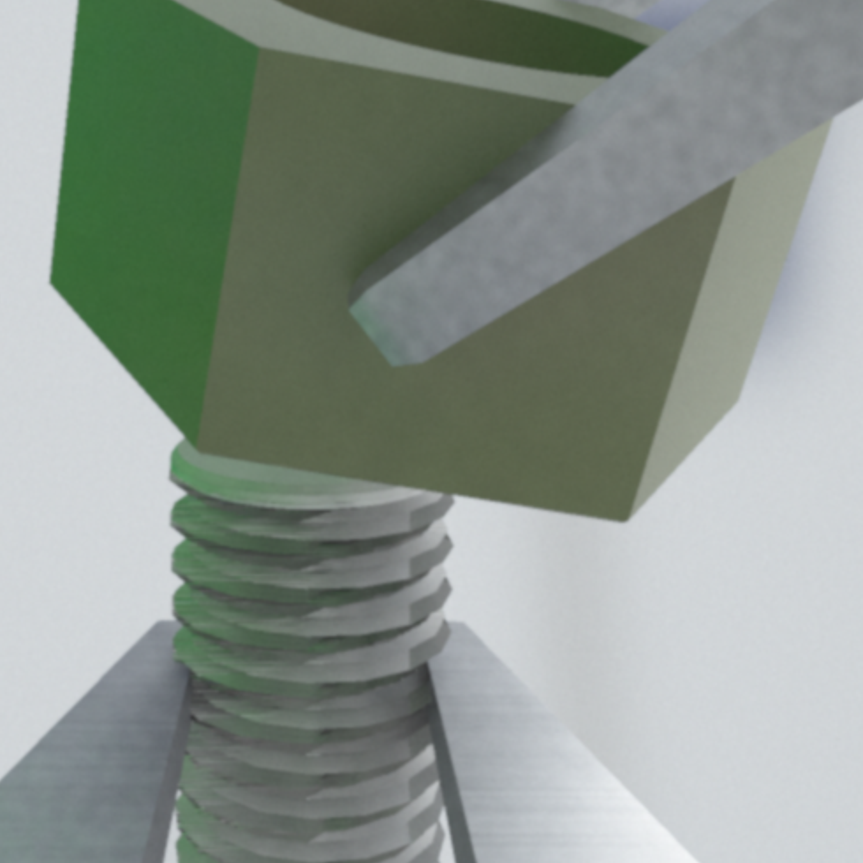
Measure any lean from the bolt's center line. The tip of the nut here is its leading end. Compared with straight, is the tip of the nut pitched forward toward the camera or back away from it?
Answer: The tip is pitched back away from the camera.

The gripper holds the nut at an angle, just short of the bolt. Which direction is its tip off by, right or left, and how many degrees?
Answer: Left, 10 degrees

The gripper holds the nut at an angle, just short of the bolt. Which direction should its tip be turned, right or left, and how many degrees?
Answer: Right, 10 degrees

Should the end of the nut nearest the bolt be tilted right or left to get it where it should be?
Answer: right

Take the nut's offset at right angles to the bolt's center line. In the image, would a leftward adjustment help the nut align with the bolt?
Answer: Yes

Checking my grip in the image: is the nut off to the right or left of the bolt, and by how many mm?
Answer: Right, 6.1 mm

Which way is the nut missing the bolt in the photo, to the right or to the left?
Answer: It's missing it to the right.

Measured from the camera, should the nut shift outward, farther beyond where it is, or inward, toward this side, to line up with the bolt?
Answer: Outward

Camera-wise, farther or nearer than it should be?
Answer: Nearer

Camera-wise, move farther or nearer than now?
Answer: Farther
